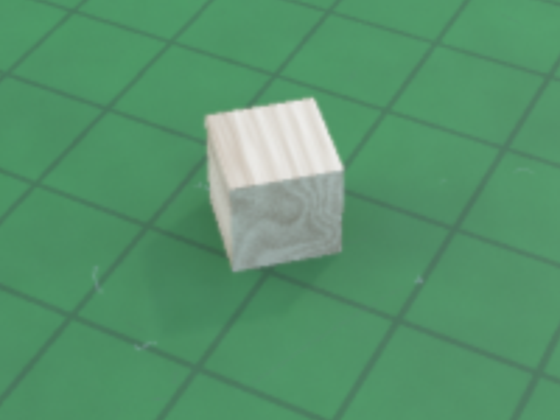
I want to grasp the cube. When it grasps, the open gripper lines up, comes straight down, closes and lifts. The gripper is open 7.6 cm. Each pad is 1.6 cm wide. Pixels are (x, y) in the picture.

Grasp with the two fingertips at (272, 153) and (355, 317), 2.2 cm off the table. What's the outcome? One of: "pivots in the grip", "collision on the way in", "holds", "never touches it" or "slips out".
collision on the way in
